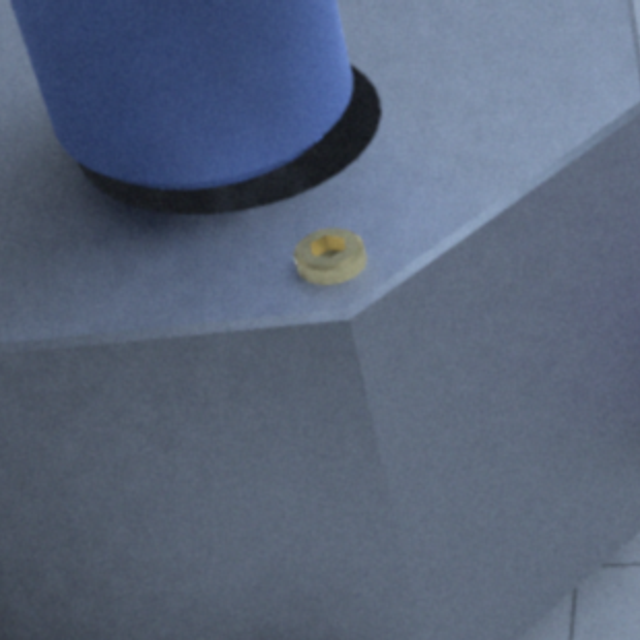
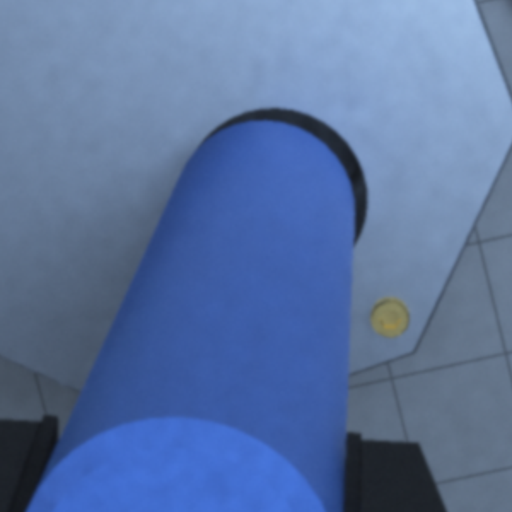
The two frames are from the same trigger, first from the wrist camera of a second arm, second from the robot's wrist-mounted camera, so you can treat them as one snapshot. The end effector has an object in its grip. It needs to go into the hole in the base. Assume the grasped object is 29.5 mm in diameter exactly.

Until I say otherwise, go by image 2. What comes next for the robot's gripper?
Move the object 1.4 mm to the right and 1.1 mm toward the viewer. Then guide it straight in.
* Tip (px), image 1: (208, 115)
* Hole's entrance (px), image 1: (229, 124)
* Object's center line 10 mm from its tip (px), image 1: (184, 26)
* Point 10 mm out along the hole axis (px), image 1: (206, 37)
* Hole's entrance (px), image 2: (274, 199)
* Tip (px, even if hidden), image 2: (264, 206)
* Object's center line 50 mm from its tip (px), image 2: (239, 311)
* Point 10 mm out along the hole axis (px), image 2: (270, 216)
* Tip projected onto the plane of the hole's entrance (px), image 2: (265, 203)
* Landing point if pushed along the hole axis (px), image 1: (211, 127)
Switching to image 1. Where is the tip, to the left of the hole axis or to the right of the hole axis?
Left
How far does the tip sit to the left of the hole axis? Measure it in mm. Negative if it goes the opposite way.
1.8
